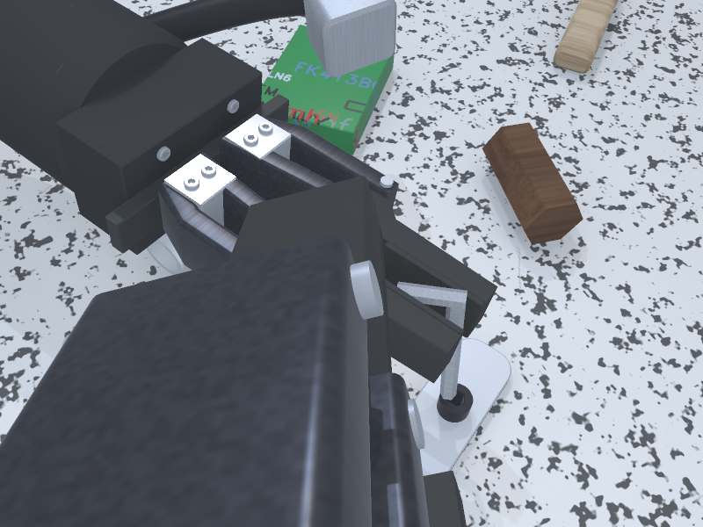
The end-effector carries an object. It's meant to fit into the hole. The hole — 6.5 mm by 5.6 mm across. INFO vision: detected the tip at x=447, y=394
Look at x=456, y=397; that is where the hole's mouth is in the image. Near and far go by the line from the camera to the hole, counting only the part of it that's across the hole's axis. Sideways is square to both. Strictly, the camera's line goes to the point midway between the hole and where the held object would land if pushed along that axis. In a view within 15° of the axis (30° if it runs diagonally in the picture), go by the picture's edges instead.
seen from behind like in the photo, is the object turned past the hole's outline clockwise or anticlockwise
anticlockwise
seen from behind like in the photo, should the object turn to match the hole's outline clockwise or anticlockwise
clockwise
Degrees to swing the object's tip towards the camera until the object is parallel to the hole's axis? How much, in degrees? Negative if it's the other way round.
-5
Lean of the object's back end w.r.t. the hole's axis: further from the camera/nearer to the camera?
Further
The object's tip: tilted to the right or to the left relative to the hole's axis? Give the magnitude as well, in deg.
Right, 7°
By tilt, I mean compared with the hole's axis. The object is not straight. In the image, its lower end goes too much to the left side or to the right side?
right
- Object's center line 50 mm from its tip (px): x=455, y=306
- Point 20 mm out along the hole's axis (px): x=465, y=372
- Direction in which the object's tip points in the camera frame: [0.05, 0.69, 0.72]
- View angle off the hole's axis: 27°
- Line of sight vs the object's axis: 33°
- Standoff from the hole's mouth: 0.7 mm
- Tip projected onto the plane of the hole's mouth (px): x=447, y=394
